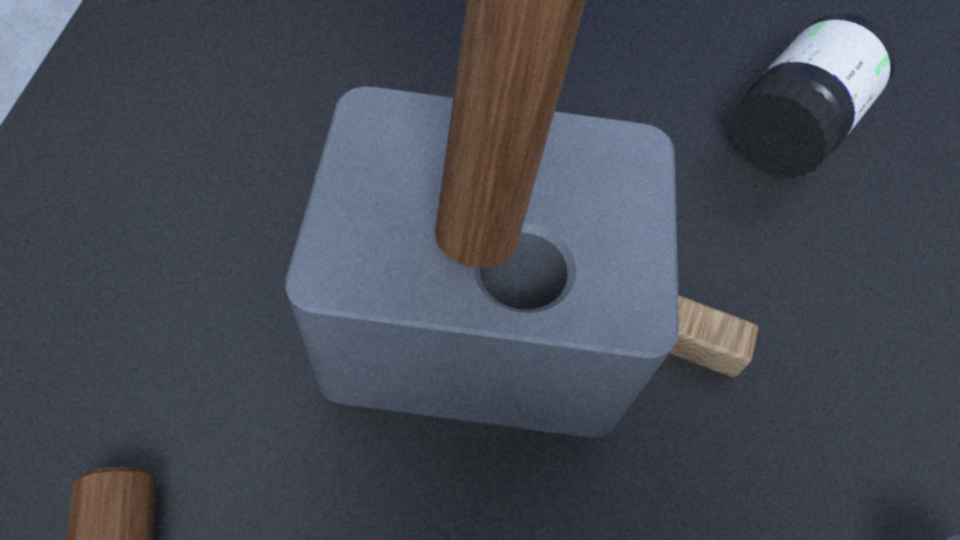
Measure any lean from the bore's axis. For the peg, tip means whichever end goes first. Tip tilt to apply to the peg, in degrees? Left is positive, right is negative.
-3°
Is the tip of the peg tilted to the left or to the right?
The tip is tilted to the left.
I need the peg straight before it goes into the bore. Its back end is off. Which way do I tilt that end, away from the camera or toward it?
Toward the camera.
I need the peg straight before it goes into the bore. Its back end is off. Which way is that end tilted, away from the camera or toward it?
Away from the camera.
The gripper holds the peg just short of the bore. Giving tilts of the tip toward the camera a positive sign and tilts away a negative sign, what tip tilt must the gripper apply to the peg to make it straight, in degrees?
-9°
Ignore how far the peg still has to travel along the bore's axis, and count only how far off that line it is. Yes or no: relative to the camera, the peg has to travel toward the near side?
Yes
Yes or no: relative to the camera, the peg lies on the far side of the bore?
Yes
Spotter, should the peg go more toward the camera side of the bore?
Yes
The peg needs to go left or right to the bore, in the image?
Right
